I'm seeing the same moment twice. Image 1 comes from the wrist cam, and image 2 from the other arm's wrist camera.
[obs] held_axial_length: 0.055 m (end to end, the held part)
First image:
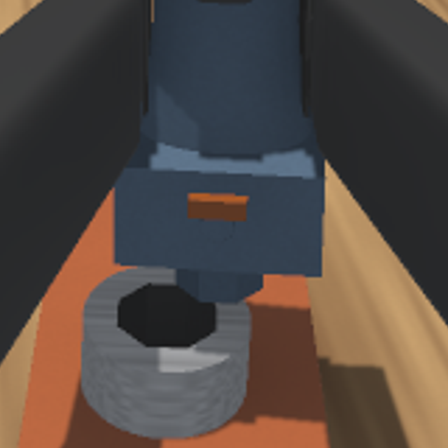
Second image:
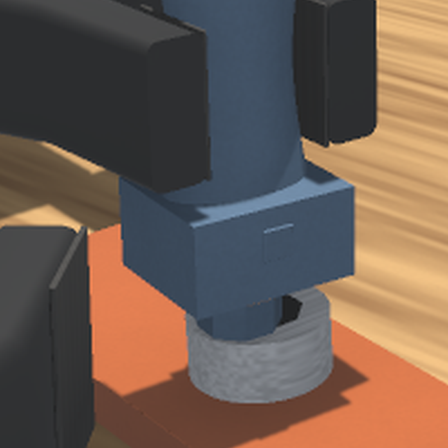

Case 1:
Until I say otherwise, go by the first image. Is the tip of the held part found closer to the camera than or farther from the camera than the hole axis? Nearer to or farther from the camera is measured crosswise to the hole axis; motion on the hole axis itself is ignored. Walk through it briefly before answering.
The first image: tip at [219, 276], hole at [167, 314]
The second image: tip at [239, 323], hole at [257, 309]
Let g be the gap along the axis, d the offset away from the first image's camera, and s the offset to the right in the first image
s ≈ 6.4 mm
In the first image it looks 4.9 mm out along the axis: 0.81 g + 0.59 d - 0.01 s = 4.9
In the second image it looks -1.7 mm out along the axis: 0.89 g - 0.39 d - 0.24 s = -1.7
Solving: g = 2.2 mm, d = 5.4 mm
So: Farther
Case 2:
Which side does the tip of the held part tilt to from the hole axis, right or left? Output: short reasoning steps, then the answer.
Tip at [219, 276]
30 mm back along its center line: [224, 63]
If it were straight, that would be at [233, 63]
The difference has a component of 9.4 px left
At about 8.14 px/mm, that's 9.4 / 8.14 = 1.2 mm
Its upper end leans asin(1.2 / 30) = 2° that way, so its tip points right
So: Right
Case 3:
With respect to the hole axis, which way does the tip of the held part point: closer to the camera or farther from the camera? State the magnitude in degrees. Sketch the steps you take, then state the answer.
If it were straight, the held part would be seen about 55° from end-on
It's seen about 55° from end-on
Its upper end leans 55 - 55 = 0°
So: 0°
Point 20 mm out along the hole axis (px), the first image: [174, 172]
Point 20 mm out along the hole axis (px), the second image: [250, 183]
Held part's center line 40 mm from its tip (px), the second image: [232, 52]
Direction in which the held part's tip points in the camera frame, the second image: [0.00, 0.95, 0.30]
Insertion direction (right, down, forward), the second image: [0.03, 0.94, 0.33]
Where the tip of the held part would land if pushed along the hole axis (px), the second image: [240, 337]
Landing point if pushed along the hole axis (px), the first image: [219, 291]
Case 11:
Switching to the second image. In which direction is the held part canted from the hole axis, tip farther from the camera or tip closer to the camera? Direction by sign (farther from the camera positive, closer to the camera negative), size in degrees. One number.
-1
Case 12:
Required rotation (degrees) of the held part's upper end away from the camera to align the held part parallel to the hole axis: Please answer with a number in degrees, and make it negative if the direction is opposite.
-1
